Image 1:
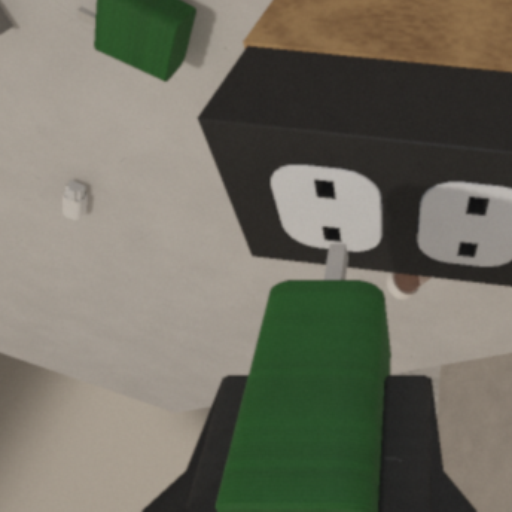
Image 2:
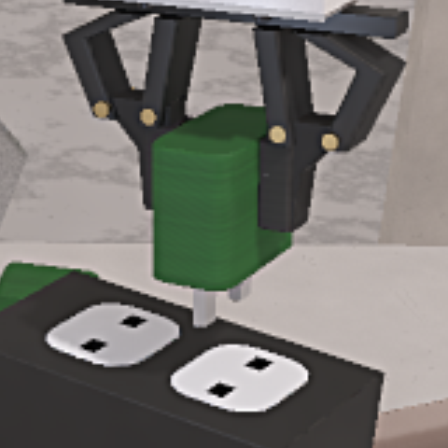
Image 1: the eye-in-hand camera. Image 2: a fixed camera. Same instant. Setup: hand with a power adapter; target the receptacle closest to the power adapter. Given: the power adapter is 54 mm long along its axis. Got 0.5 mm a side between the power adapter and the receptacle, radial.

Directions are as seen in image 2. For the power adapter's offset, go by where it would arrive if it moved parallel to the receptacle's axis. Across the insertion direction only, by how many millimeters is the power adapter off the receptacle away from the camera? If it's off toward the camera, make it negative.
+5 mm

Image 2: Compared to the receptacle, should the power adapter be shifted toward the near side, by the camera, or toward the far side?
Toward the near side, 5 mm.

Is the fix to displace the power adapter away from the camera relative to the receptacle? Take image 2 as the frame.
No

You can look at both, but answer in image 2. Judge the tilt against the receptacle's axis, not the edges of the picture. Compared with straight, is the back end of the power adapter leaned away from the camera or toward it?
Away from the camera

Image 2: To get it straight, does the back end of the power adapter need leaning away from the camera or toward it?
Toward the camera

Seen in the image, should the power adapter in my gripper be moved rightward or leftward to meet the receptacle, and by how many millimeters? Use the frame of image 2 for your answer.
Rightward, 7 mm

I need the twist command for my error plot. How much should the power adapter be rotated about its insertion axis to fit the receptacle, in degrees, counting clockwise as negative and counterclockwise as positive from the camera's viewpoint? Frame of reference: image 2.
-3°

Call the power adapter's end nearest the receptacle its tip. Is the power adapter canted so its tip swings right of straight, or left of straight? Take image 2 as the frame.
Right

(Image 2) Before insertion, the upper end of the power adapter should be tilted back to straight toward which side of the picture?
Right
